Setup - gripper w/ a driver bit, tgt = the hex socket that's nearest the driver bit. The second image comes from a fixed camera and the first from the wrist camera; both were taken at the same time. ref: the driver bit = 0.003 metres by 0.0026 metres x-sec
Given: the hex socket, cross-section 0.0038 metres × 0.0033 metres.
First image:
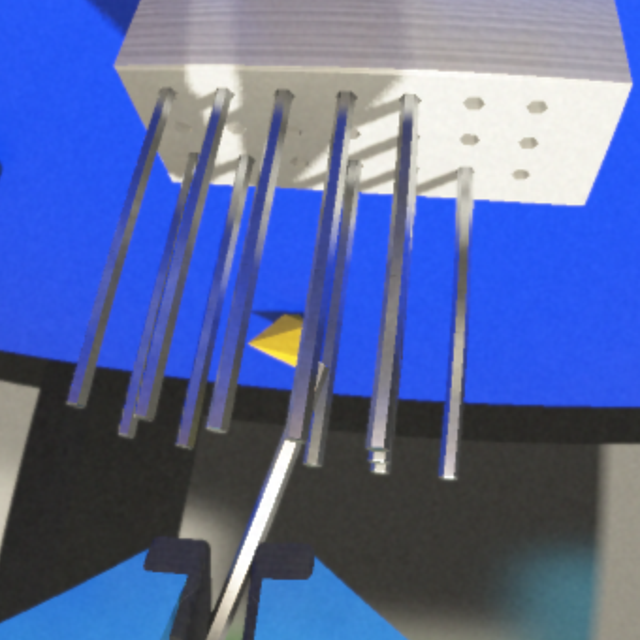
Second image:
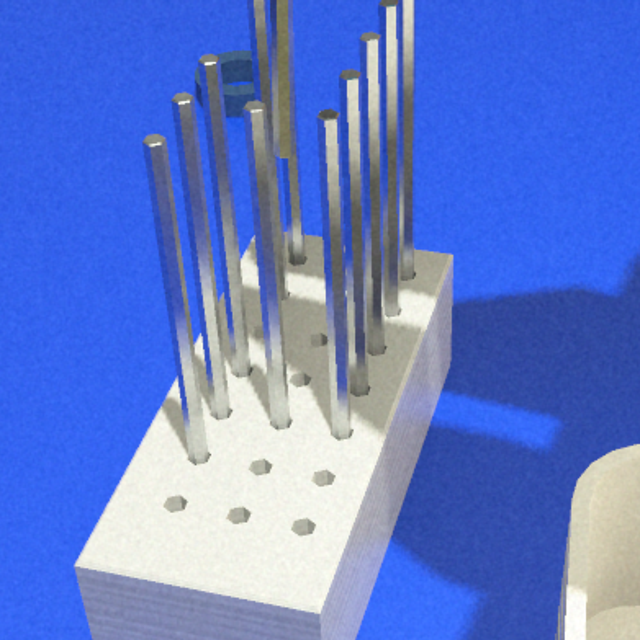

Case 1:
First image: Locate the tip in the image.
[320, 364]
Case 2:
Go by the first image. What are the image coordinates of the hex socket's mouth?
[350, 133]
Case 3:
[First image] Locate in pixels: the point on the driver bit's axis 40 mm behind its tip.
[221, 620]
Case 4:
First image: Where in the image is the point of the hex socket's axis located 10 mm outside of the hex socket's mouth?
[344, 181]
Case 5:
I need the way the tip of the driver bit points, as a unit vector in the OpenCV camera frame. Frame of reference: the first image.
[0.35, -0.83, 0.43]
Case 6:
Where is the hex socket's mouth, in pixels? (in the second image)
[300, 379]
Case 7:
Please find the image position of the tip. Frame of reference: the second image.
[284, 155]
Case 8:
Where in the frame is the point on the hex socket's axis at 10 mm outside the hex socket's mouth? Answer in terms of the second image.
[296, 331]
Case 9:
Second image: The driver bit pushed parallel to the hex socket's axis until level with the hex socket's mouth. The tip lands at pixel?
[299, 380]
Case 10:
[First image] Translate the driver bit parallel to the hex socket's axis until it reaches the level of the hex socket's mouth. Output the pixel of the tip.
[351, 133]
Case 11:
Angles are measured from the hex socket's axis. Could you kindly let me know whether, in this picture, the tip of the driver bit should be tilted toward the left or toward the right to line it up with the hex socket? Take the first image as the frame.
The tip should be tilted toward the left.
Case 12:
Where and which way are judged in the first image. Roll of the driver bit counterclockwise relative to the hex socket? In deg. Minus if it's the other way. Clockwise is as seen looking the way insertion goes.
-8
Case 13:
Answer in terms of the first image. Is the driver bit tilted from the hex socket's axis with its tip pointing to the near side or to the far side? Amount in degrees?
near side, 3 degrees
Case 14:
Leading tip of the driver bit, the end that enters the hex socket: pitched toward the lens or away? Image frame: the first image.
Toward the lens
